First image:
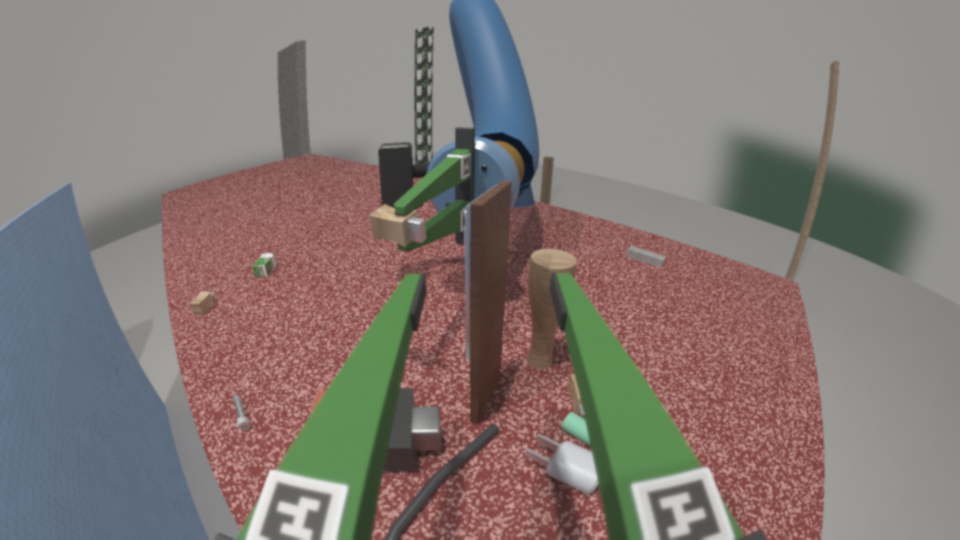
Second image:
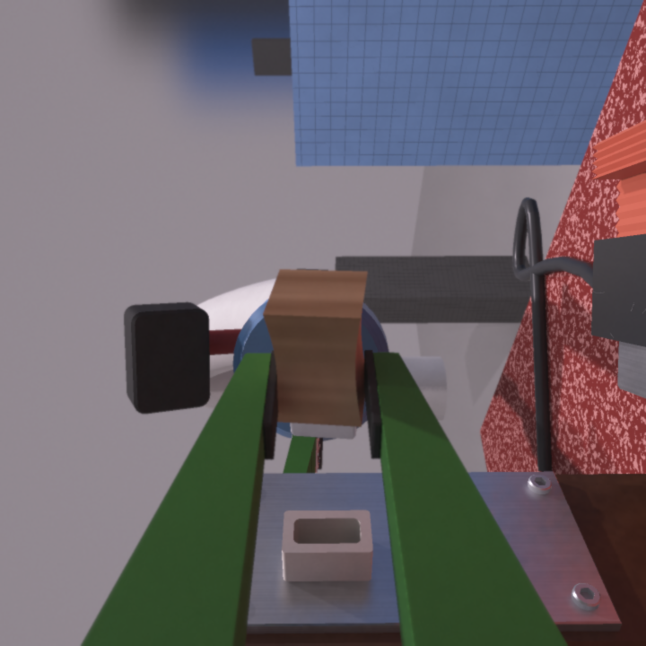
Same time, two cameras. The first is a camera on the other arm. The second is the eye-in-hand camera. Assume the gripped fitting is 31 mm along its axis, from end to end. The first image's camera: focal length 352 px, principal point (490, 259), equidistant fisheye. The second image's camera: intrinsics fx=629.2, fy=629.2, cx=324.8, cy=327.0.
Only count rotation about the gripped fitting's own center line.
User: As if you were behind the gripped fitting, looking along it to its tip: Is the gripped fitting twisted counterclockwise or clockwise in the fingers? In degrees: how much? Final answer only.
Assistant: clockwise, 8°
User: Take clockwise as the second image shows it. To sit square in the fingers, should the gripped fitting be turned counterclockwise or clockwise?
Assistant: counterclockwise
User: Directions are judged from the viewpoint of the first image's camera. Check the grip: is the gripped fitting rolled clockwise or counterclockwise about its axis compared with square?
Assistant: counterclockwise
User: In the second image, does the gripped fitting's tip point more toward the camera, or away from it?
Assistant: away
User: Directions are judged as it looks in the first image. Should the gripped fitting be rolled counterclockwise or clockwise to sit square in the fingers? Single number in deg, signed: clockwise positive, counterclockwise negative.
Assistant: +8
